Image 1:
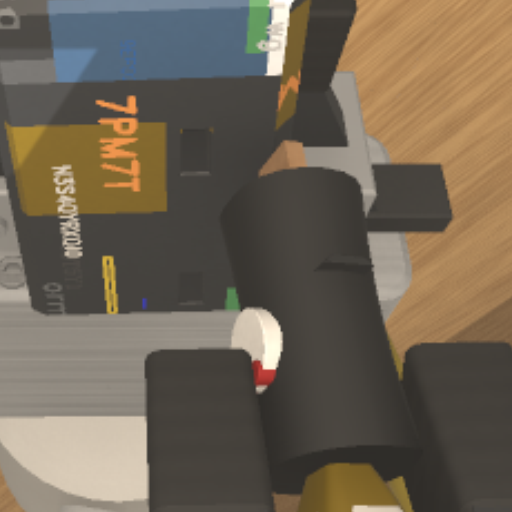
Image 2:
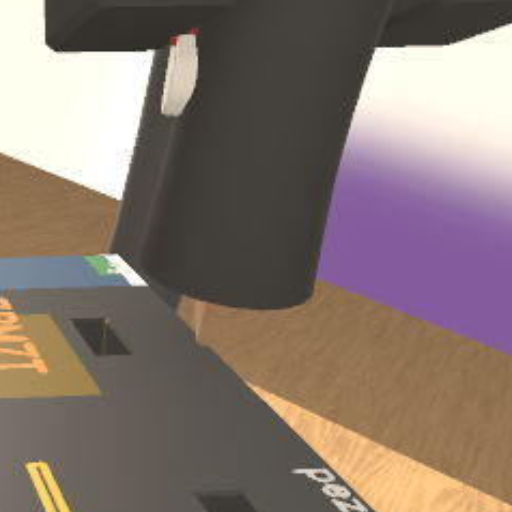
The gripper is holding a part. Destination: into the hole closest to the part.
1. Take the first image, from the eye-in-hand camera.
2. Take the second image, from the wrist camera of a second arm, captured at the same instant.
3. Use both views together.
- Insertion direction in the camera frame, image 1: [0.00, -0.74, 0.67]
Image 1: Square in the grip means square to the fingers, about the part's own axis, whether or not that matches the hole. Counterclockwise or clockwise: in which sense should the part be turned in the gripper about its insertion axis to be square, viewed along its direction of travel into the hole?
Counterclockwise
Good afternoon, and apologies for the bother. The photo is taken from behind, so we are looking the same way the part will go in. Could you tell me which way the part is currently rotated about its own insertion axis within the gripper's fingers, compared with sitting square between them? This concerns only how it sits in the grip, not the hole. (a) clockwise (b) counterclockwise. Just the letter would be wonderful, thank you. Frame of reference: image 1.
a
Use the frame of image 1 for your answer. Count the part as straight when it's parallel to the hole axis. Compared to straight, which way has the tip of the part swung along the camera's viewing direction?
Toward the camera
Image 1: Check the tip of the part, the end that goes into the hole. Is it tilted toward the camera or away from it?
Toward the camera
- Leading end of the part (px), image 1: (279, 156)
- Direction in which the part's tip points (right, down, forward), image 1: [-0.06, -0.81, 0.58]
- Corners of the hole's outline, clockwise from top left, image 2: (72, 319), (104, 318), (132, 353), (97, 354)
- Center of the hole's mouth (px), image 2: (101, 335)
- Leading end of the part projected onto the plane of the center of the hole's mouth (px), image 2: (206, 334)
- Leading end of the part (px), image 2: (207, 328)
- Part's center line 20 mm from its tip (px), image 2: (273, 57)
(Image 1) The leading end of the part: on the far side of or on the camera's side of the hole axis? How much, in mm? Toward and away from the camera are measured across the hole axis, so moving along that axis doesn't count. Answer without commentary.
Far side, 1 mm
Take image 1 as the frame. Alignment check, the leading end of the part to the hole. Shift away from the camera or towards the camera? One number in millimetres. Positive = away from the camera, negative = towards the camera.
-1
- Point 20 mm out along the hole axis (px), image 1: (211, 349)
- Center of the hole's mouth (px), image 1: (195, 152)
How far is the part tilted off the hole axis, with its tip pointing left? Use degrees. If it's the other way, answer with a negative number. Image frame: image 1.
2
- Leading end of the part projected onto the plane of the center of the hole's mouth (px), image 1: (279, 152)
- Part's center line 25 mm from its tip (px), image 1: (330, 429)
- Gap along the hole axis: 0 mm
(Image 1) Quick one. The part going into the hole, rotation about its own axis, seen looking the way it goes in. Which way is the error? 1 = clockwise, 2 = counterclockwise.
1
